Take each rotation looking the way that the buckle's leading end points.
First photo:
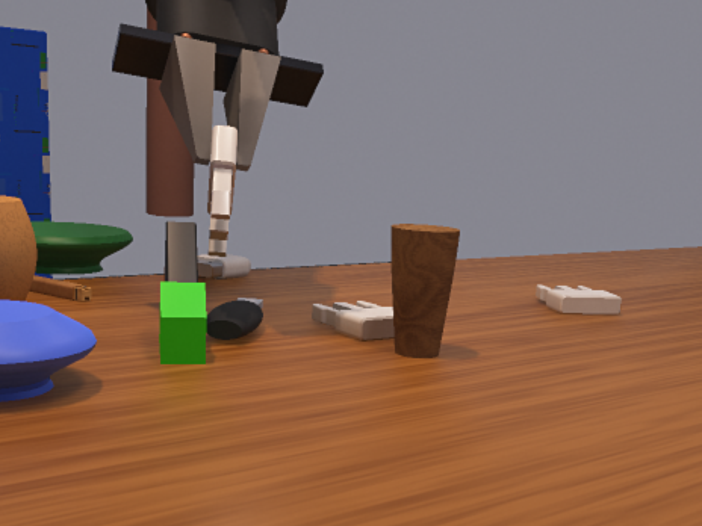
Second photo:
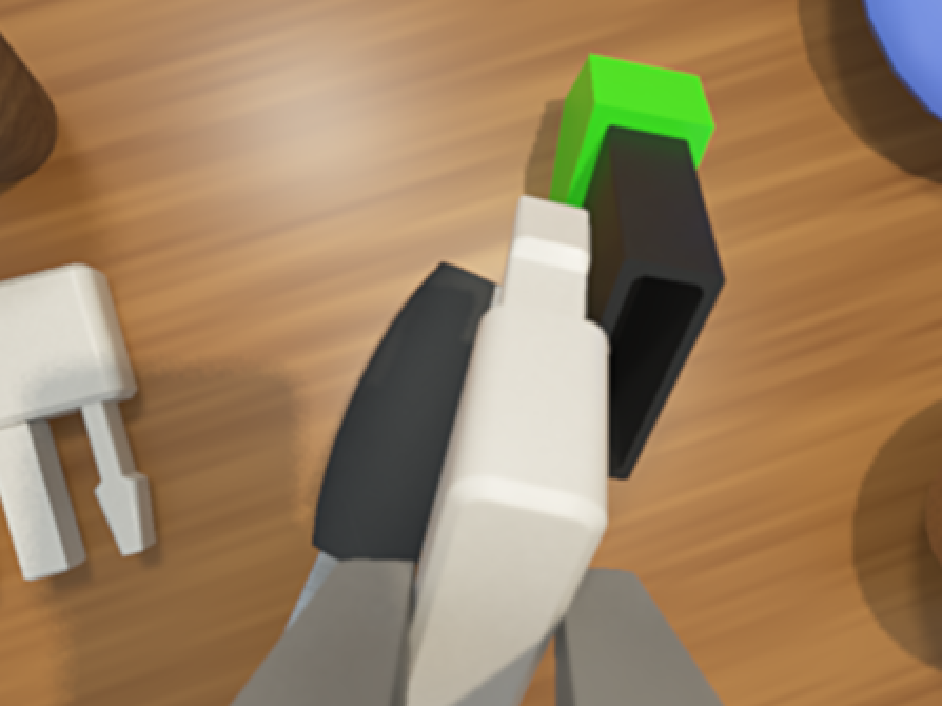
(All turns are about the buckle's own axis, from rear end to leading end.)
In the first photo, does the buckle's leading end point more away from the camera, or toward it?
Toward

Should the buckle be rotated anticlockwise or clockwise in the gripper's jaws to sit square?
Anticlockwise
